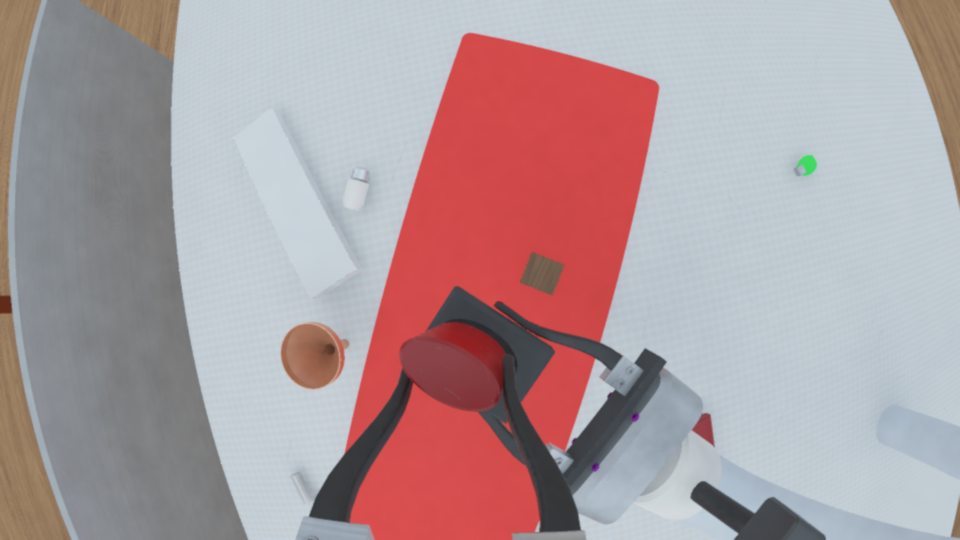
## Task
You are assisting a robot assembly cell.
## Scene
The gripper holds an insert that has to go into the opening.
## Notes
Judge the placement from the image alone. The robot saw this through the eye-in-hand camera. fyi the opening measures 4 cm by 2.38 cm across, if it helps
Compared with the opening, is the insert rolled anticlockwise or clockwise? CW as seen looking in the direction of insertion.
Anticlockwise
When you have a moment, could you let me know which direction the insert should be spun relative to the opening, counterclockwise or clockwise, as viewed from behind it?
Clockwise
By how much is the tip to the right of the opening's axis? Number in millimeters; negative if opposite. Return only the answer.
-2
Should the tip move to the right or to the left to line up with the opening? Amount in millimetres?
2 mm right
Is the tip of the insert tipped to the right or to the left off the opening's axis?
Right
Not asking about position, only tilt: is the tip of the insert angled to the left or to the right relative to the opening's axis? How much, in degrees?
3.0° right
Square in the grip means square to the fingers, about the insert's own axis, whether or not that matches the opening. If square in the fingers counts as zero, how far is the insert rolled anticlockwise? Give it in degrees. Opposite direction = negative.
-28.2
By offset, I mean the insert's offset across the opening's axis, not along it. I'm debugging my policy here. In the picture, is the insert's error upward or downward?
Upward
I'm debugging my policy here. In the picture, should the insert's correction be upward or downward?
Downward
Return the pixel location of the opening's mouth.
(477, 351)
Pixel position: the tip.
(471, 349)
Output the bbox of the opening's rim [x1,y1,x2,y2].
[437, 318, 517, 384]
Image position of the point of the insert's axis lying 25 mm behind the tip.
(462, 359)
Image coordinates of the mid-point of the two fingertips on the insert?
(459, 358)
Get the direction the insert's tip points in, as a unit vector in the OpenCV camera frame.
[0.11, 0.03, 0.99]
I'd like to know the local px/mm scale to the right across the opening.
2.2
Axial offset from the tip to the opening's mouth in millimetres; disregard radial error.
Hard to tell when looking along the axis: about 0 to 18 mm. A look from the side would help.
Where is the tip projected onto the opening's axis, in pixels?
(475, 355)
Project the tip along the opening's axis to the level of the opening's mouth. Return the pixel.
(473, 346)
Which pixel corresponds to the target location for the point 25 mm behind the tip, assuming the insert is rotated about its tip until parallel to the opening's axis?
(465, 360)
